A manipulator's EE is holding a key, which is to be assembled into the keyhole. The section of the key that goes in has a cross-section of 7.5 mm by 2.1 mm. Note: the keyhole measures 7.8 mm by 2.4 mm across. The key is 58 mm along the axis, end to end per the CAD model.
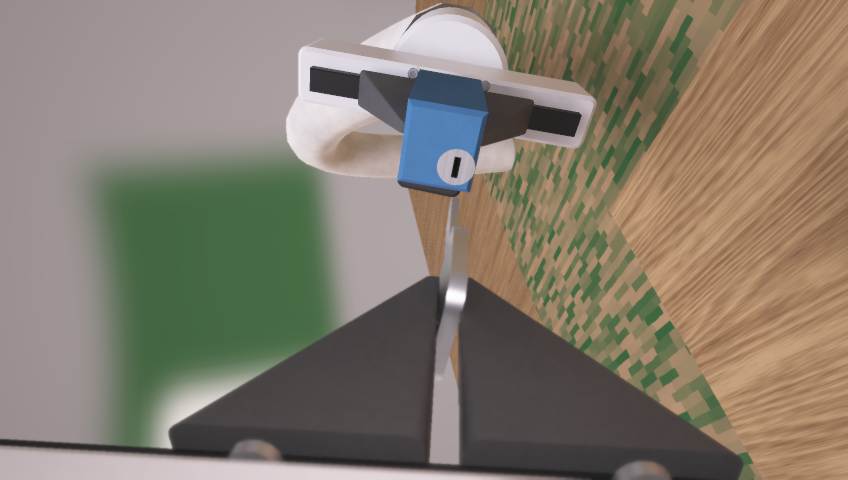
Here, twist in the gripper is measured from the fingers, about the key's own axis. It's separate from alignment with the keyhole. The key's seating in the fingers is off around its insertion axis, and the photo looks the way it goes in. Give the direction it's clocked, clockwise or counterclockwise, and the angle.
clockwise, 10.9°

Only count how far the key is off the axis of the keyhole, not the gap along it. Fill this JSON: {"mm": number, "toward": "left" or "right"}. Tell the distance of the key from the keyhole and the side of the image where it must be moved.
{"mm": 0.7, "toward": "right"}
